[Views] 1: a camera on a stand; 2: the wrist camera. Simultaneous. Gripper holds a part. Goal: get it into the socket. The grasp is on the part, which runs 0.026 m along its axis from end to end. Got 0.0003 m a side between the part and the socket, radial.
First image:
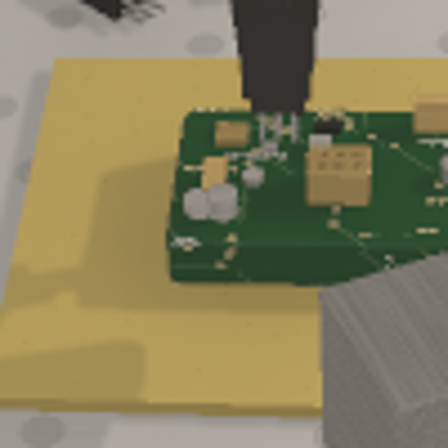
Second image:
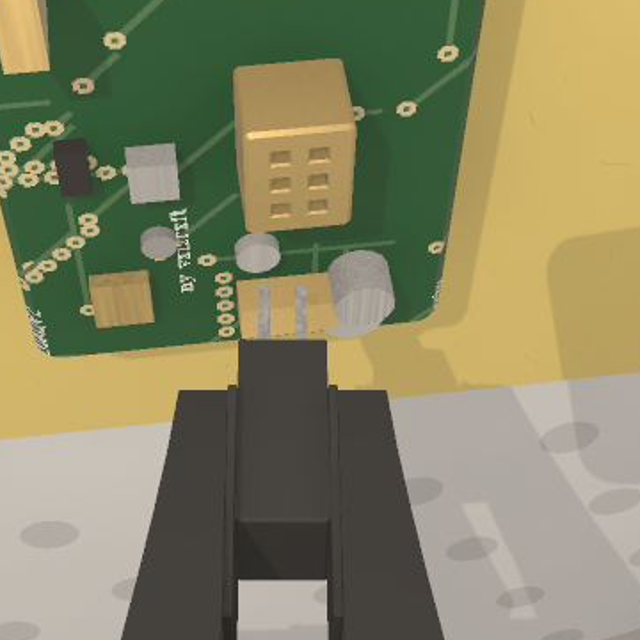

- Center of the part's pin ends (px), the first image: (278, 136)
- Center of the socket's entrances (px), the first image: (338, 159)
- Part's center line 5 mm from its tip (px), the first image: (278, 116)
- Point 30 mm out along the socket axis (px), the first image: (336, 47)
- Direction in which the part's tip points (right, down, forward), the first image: [0.07, 0.81, 0.58]
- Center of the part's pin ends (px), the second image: (282, 310)
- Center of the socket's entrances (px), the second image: (299, 183)
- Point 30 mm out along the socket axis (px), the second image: (349, 465)
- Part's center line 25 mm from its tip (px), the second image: (282, 537)
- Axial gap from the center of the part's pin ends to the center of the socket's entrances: 4.6 mm
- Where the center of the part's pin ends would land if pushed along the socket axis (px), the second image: (276, 273)
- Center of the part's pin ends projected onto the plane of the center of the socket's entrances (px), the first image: (279, 152)

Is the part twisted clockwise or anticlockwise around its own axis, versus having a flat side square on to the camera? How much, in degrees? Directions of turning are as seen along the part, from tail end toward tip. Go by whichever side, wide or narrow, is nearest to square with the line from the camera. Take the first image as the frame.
Unclear from this view: probably between 21 degrees clockwise and 23 degrees anticlockwise. A closer look or another angle would help.

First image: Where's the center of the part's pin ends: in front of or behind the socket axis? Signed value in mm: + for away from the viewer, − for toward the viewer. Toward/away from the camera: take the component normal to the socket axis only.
3.1

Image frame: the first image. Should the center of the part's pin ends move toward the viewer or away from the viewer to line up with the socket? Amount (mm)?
Toward, 3.1 mm

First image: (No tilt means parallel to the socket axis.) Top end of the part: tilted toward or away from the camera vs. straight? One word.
away

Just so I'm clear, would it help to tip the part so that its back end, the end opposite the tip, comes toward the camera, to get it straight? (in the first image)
Yes

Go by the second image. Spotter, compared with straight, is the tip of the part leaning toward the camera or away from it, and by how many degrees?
Away from the camera, 2°
